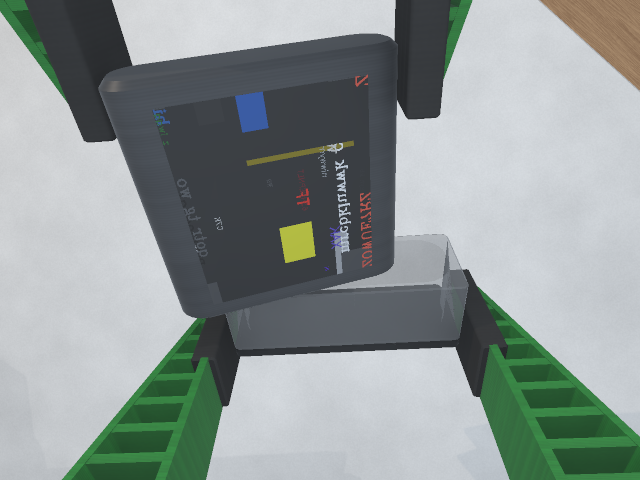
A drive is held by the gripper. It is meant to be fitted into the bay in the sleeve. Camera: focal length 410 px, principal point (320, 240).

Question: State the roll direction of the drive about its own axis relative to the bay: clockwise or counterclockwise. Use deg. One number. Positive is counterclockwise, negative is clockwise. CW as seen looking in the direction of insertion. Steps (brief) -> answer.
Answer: Across its leading end, its midline runs from (188, 303) to (385, 255)
Matched to the bay, that would run from (192, 285) to (392, 272)
So it's rolled about 16° counterclockwise
Answer: 16
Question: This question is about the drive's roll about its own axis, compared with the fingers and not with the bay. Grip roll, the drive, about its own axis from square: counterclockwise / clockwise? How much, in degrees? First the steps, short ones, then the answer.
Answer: Across its leading end, its midline runs from (188, 303) to (385, 255)
Square in the fingers, that would run from (192, 285) to (392, 272)
So it's rolled about 16° counterclockwise
Answer: Counterclockwise, 16 degrees
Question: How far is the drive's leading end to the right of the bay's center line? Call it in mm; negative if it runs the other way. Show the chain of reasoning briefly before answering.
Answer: Leading end at (290, 278), bay at (341, 263)
Gap along the axis ≈ 1.1 mm
Pushed straight in, it lands at (291, 282)
Its miss has a component of 51.5 px left
Scale that way ≈ 3.56 px/mm
Offset = 51.5 / 3.56 = 14.5 mm
Answer: -14.5
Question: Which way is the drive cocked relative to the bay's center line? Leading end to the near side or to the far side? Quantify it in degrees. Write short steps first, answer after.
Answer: If it were straight, the drive would be seen about 50° from end-on
It's seen about 51° from end-on
Its back end leans 51 - 50 = 1° to the far side, so its leading end points to the near side
Answer: Near side, 1 degree
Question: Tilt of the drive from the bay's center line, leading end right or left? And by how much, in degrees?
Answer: Right, 1 degree
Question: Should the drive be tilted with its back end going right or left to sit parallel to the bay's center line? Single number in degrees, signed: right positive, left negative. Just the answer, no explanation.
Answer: 1
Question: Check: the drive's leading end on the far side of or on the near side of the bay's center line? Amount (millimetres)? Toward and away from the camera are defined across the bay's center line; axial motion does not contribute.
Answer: Near side, 5.7 mm
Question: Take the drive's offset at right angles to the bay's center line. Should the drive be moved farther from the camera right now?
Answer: Yes
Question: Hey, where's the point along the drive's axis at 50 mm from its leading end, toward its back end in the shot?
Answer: (259, 91)
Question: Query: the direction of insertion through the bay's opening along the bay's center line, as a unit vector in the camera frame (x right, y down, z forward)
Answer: [0.08, 0.82, 0.57]
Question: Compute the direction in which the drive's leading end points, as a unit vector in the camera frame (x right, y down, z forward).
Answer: [0.09, 0.82, 0.56]
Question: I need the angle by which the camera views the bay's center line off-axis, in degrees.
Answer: 52 degrees
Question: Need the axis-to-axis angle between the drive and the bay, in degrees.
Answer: 1 degree
